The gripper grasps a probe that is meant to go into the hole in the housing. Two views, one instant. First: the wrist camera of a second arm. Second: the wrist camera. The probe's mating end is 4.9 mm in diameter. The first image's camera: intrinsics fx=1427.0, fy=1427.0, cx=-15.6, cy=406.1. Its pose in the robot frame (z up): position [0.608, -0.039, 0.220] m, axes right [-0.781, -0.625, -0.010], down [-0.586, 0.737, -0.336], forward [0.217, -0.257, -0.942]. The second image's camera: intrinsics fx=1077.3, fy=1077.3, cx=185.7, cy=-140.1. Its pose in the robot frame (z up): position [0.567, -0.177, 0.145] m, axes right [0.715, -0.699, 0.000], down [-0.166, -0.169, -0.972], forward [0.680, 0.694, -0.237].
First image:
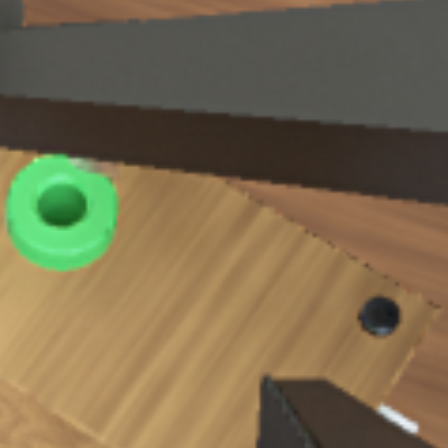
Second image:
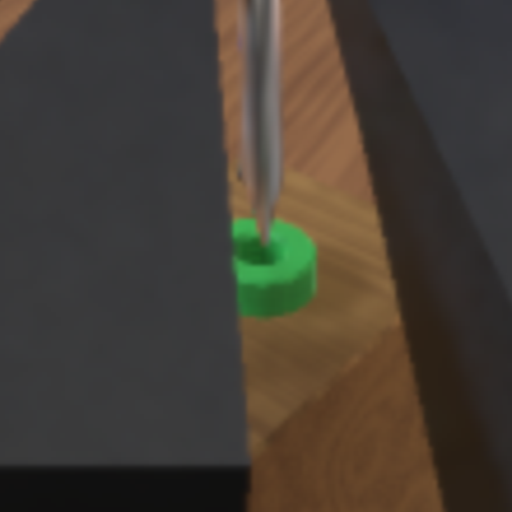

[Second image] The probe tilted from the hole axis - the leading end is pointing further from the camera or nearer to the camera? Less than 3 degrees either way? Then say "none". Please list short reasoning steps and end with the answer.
If it were straight, the probe would be seen about 57° from end-on
It's seen about 83° from end-on
Its tail end leans 83 - 57 = 26° further from the camera, so its leading end points nearer to the camera
Final answer: Nearer
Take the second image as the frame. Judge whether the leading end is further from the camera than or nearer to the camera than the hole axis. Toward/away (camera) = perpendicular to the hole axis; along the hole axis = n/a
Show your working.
The second image: leading end at [264, 243], hole at [260, 247]
The first image: leading end at [117, 177], hole at [62, 202]
Let g be the gap along the axis, d the offset away from the second image's camera, and s the offset to the right in the second image
s ≈ 0.5 mm
In the second image it looks 0.4 mm out along the axis: 0.83 g + 0.55 d = 0.4
In the first image it looks 6.0 mm across the axis (right is positive): -0.99 d - 0.14 s = 6.0
Solving: g = 4.5 mm, d = -6.1 mm
Final answer: Nearer
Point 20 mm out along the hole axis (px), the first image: [70, 110]
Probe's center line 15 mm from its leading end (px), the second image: [261, 102]
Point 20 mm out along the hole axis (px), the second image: [263, 88]
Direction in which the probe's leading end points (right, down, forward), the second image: [0.01, 0.98, -0.21]
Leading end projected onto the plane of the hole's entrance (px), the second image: [263, 279]
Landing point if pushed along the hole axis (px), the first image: [114, 196]
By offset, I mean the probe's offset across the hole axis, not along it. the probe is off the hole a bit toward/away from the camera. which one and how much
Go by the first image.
away, 1.5 mm
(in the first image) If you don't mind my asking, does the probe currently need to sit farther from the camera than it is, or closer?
closer
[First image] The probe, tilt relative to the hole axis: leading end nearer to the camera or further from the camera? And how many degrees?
Can't tell exactly from this view: probably between 8 degrees nearer and 22 degrees further. I'd look again from closer, or from another side.
